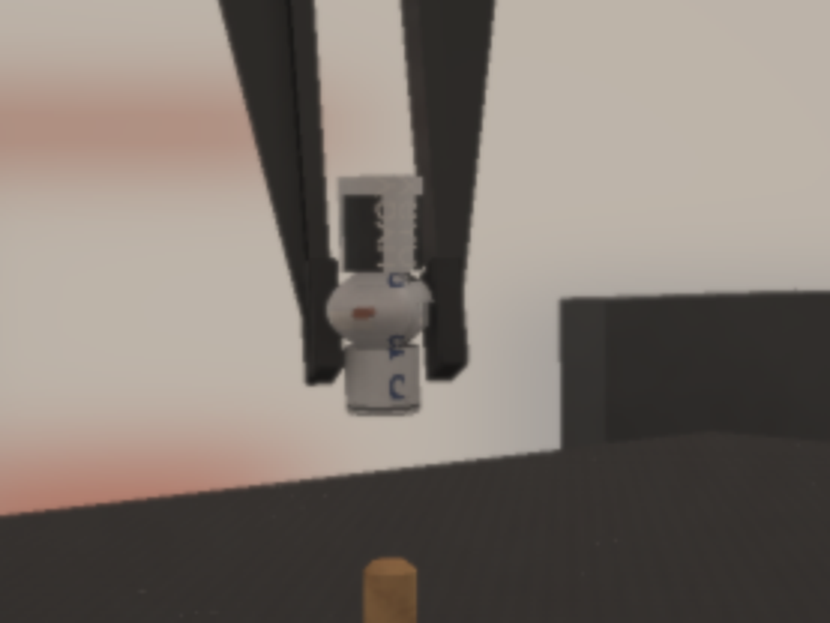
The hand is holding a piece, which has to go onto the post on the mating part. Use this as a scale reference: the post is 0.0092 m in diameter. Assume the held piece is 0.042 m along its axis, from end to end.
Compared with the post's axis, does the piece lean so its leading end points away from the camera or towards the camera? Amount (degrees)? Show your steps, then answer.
If it were straight, the piece would be seen about 85° from end-on
It's seen about 83° from end-on
Its tail end leans 85 - 83 = 2° towards the camera, so its leading end points away from the camera
Answer: 2° away

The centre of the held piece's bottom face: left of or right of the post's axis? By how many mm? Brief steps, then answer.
Leading end at [383, 412], post at [389, 561]
Gap along the axis ≈ 25.7 mm
Pushed straight on, it lands at [385, 554]
Its miss has a component of 4.1 px left
Scale that way ≈ 5.62 px/mm
Offset = 4.1 / 5.62 = 0.7 mm
Answer: 0.7 mm left
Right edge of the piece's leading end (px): [420, 411]
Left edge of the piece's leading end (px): [345, 412]
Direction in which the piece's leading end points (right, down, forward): [0.01, 0.99, 0.11]
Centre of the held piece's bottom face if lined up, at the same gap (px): [387, 415]
